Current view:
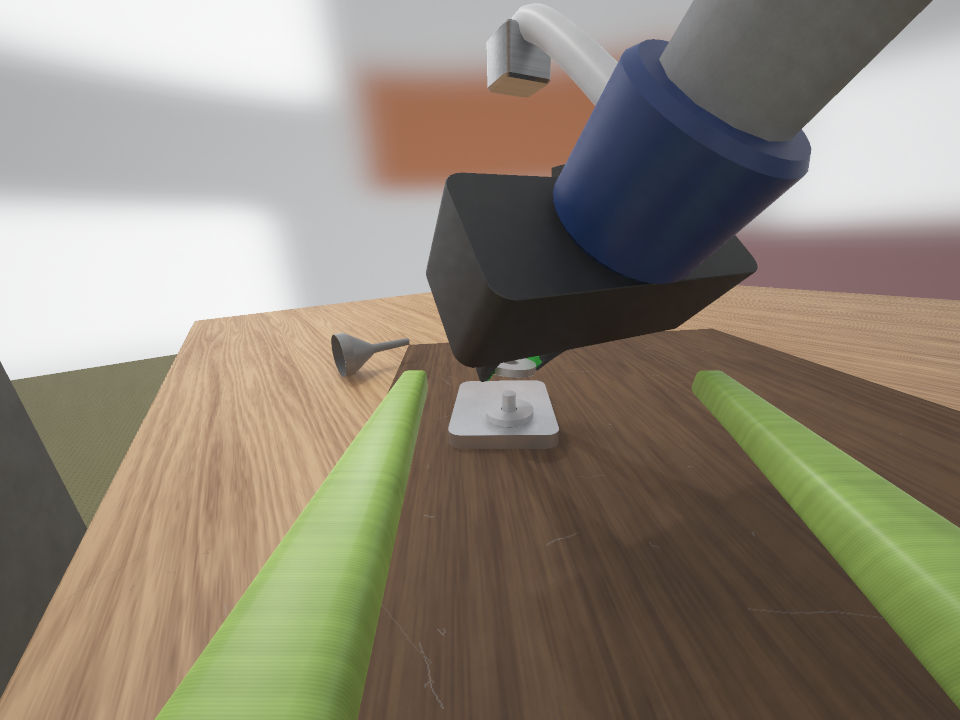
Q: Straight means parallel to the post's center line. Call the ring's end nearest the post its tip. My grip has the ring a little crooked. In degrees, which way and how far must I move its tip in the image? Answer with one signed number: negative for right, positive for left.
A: -6°
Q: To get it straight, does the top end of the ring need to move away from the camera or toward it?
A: Toward
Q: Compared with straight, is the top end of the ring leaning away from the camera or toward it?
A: Away
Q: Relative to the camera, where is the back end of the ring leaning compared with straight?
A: Away from the camera
